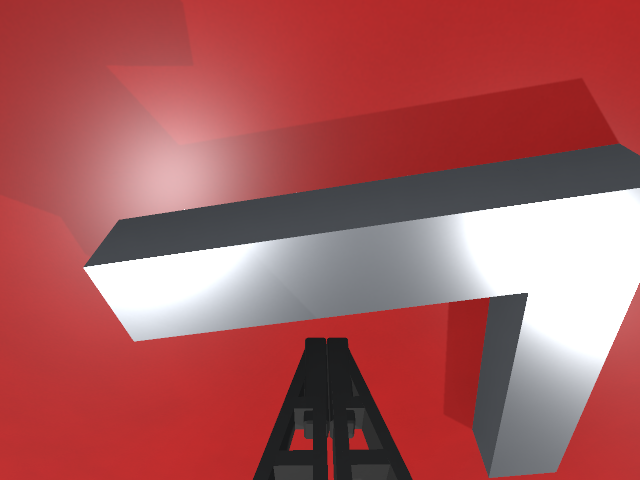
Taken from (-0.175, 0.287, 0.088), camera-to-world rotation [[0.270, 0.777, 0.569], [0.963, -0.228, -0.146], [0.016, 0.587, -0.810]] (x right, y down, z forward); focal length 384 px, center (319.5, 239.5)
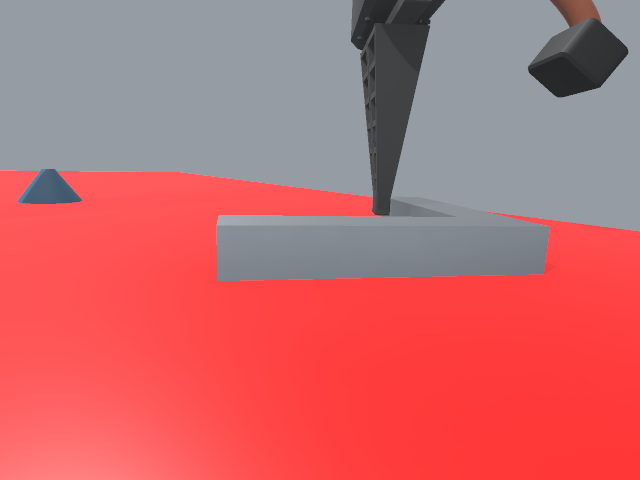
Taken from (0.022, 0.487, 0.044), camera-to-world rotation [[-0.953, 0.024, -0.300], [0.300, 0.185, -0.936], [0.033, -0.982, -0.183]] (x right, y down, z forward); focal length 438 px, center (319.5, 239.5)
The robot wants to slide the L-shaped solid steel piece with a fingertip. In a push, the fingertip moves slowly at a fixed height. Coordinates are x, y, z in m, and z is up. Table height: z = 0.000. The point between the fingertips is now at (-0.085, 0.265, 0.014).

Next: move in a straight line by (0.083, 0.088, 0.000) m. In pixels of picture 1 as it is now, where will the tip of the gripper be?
(600, 436)

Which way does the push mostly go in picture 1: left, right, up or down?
right

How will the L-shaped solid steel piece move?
It slides, and turns counterclockwise by about 25° (seen from above).

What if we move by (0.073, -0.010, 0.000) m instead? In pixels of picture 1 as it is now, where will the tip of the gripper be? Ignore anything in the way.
(349, 460)
